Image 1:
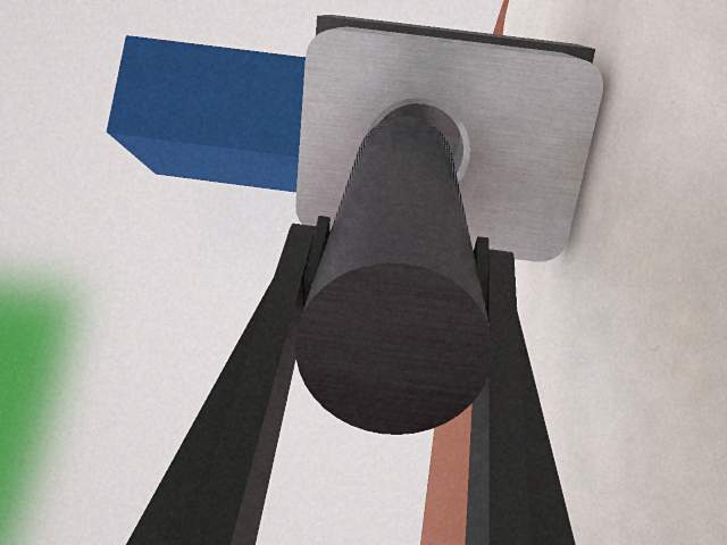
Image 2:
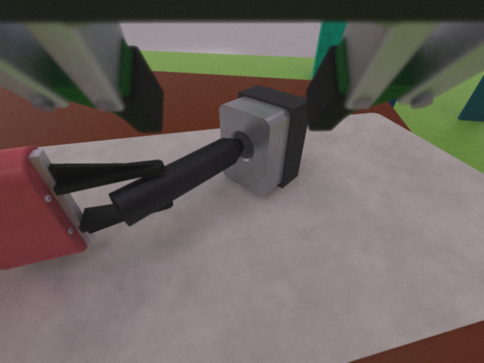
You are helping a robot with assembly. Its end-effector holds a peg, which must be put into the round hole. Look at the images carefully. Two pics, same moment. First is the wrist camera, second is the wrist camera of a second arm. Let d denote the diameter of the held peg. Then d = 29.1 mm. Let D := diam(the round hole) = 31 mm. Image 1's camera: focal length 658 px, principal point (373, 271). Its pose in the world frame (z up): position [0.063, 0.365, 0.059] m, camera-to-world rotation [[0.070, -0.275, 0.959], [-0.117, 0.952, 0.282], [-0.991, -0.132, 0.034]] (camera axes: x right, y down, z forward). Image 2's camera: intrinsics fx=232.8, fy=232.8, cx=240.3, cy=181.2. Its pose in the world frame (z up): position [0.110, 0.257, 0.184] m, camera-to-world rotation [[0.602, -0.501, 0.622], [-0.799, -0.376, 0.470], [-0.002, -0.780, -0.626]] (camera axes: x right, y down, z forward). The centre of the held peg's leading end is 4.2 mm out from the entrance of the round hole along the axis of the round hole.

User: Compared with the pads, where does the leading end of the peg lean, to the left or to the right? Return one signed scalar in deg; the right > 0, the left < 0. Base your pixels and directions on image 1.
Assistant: -2
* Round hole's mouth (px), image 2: (241, 146)
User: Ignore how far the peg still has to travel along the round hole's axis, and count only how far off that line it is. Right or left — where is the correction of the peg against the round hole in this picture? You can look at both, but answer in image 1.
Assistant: Right
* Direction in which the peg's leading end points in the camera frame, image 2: [0.70, -0.47, 0.54]
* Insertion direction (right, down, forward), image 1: [0.08, -0.37, 0.92]
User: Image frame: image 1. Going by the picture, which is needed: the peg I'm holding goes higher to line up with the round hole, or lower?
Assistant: lower
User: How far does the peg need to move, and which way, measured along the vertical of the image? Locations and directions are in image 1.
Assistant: 1.0 mm toward the bottom
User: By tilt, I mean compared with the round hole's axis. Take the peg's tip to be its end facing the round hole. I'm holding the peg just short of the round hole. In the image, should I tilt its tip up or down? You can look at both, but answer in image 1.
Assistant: Down
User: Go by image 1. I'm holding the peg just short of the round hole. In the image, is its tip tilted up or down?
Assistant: Up
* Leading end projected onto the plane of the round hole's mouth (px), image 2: (242, 143)
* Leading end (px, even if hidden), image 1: (405, 151)
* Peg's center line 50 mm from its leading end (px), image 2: (201, 165)
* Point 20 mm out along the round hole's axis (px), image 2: (228, 153)
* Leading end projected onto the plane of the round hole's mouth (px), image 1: (405, 149)
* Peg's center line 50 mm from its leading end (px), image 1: (402, 197)
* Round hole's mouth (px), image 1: (416, 152)
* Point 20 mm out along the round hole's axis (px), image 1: (415, 165)
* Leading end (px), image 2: (239, 144)
